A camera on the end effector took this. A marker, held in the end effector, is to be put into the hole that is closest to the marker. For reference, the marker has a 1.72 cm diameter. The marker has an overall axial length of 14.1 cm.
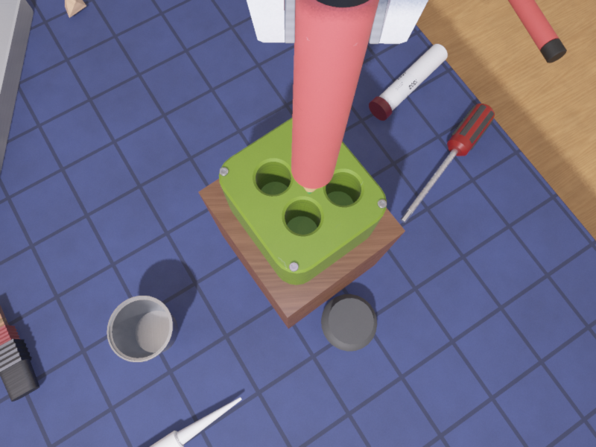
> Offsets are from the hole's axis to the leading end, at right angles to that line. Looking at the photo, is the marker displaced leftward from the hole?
No

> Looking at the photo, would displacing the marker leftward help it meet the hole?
Yes

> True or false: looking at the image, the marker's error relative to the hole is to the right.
True

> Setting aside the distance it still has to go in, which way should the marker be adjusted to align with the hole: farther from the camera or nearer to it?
Nearer
